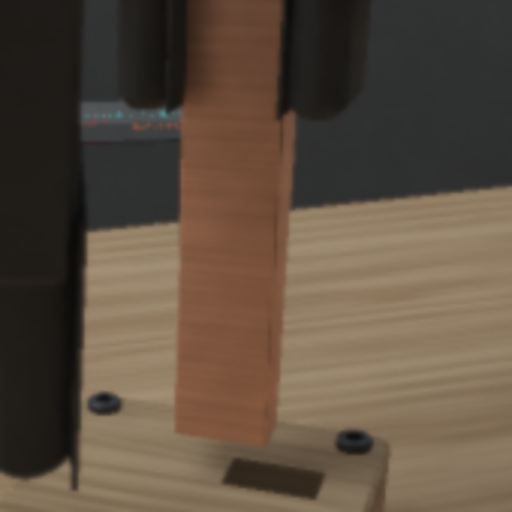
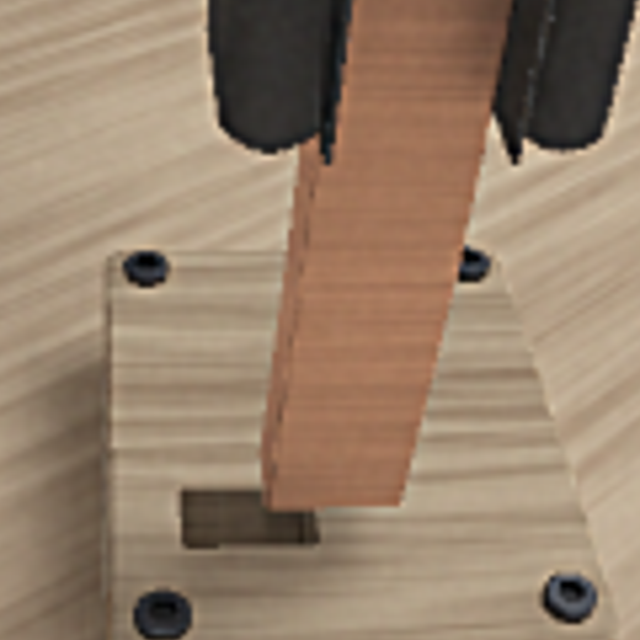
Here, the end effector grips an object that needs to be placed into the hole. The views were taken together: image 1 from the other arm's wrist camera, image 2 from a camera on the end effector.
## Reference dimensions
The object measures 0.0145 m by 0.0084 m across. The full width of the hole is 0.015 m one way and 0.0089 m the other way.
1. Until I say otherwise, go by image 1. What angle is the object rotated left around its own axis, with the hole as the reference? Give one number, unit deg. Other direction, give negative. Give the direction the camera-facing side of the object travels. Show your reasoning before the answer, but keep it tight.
Across its bottom, its midline runs from x=180, y=422 to x=271, y=436
Matched to the hole, that would run from x=180, y=422 to x=271, y=436
So it's rolled about 0°
Final answer: 0
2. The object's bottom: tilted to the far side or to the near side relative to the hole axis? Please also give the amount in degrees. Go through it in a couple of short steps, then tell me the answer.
If it were straight, the object would be seen about 62° from end-on
It's seen about 65° from end-on
Its rear end leans 65 - 62 = 3° to the far side, so its bottom points to the near side
Final answer: Near side, 3°
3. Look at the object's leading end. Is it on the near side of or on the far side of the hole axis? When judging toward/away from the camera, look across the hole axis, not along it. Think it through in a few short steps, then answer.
Image 1: bottom at x=225, y=429, hole at x=273, y=478
Image 2: bottom at x=329, y=477, hole at x=248, y=516
Let g be the gap along the axis, d the offset away from image 1's camera, and s the offset to the right in image 1
s ≈ -7.8 mm
In image 1 it looks 7.1 mm out along the axis: 0.86 g + 0.51 d + 0.01 s = 7.1
In image 2 it looks 5.1 mm out along the axis: 0.66 g - 0.7 d - 0.28 s = 5.1
Solving: g = 6.9 mm, d = 2.4 mm
Final answer: Far side
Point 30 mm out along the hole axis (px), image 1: x=283, y=301
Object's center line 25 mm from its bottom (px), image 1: x=232, y=277
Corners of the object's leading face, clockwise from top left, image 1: x=188, y=412, x=277, y=425, x=265, y=447, x=173, y=433
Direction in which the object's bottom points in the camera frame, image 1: [0.02, 0.92, 0.40]
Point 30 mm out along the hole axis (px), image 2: x=271, y=312
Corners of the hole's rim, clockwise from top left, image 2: x=178, y=488, x=311, y=485, x=320, y=545, x=181, y=548
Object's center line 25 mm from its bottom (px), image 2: x=361, y=310
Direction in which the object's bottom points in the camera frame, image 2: [-0.01, 0.83, 0.56]
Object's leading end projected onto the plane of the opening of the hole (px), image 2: x=322, y=519
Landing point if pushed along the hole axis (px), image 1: x=224, y=467
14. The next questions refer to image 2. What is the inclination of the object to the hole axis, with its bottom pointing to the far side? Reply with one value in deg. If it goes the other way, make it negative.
+3
